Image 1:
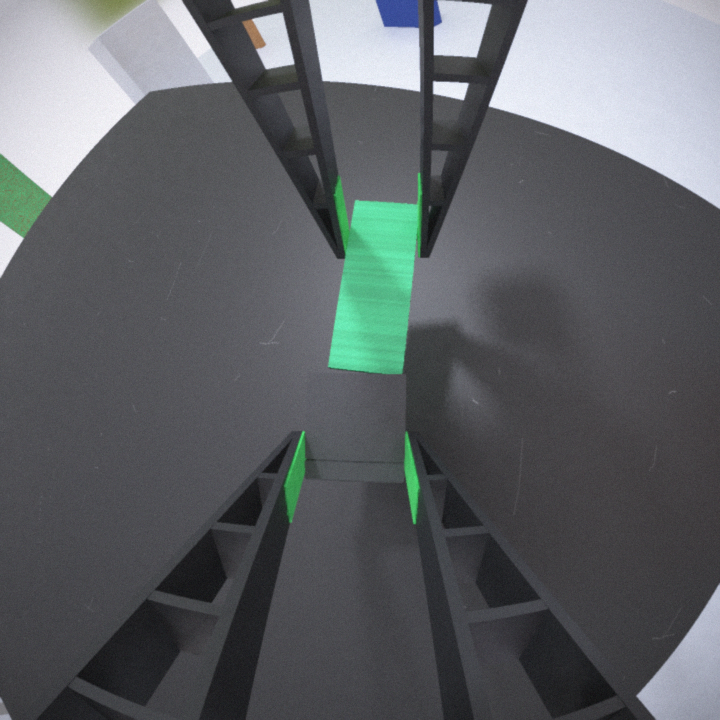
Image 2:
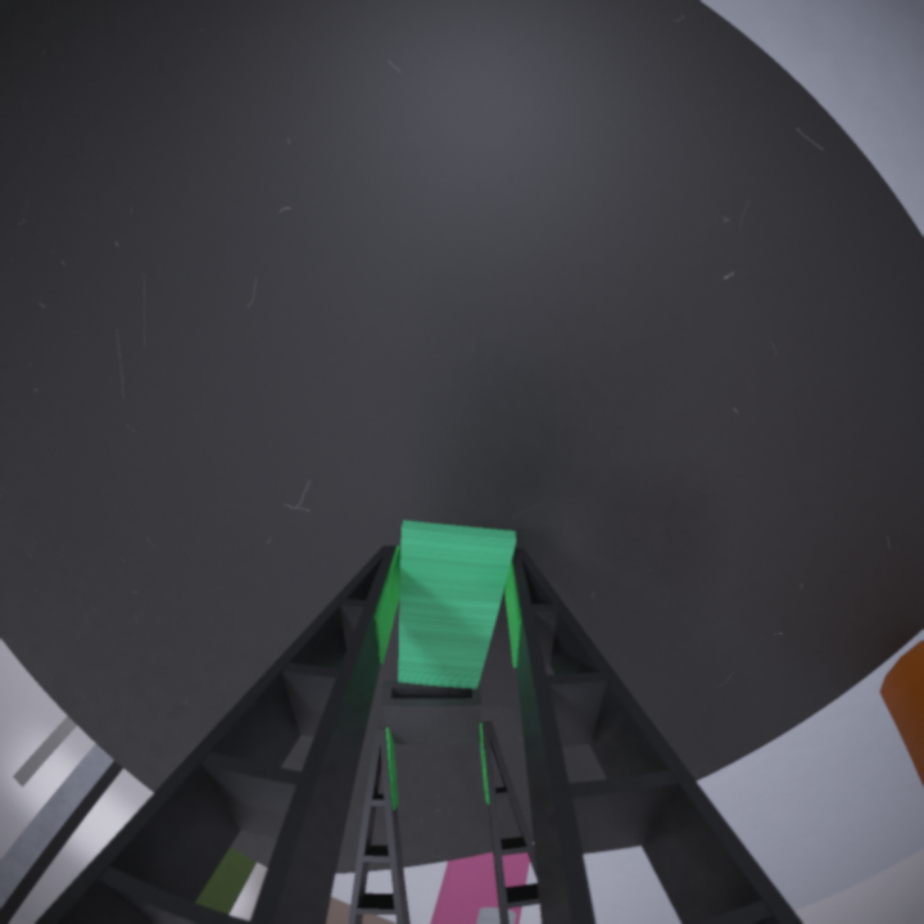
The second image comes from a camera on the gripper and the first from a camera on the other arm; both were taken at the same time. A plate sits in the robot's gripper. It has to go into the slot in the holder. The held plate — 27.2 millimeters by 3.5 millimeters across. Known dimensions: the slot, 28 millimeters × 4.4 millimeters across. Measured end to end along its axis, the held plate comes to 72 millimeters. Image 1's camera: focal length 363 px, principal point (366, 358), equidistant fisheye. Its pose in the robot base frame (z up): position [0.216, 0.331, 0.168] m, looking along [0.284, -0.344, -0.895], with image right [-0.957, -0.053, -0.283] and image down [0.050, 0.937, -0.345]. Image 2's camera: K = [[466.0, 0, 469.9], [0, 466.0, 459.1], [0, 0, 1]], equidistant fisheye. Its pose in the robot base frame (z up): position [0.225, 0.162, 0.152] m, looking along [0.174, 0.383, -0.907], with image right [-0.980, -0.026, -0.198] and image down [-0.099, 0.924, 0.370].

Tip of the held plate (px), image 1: (364, 372)
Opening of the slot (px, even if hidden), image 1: (357, 375)
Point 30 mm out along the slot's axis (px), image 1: (359, 295)
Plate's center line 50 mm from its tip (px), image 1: (381, 249)
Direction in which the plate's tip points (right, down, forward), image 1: [-0.13, 0.98, -0.16]
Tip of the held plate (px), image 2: (438, 681)
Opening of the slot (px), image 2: (431, 693)
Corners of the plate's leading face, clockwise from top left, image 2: (399, 673), (477, 680), (477, 688), (398, 682)
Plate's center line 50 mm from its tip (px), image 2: (450, 590)
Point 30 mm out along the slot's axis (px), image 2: (426, 646)
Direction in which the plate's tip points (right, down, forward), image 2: [-0.12, 0.83, 0.54]
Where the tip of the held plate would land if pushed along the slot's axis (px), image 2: (438, 683)
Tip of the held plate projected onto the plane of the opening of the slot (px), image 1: (364, 376)

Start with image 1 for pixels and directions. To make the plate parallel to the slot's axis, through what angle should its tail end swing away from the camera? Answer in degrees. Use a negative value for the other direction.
1

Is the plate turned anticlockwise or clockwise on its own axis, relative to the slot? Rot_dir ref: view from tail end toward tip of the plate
Clockwise

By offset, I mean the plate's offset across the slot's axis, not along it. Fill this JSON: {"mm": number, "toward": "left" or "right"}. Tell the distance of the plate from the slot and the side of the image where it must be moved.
{"mm": 2.7, "toward": "left"}

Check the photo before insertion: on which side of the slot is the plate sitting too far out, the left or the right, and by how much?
The right, 2.7 mm

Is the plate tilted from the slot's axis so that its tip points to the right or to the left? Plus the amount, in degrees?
Left, 6°

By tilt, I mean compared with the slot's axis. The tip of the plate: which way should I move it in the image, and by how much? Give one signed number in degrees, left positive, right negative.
-6°

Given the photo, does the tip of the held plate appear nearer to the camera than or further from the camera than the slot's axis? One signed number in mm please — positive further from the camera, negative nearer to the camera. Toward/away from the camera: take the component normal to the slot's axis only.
3.8
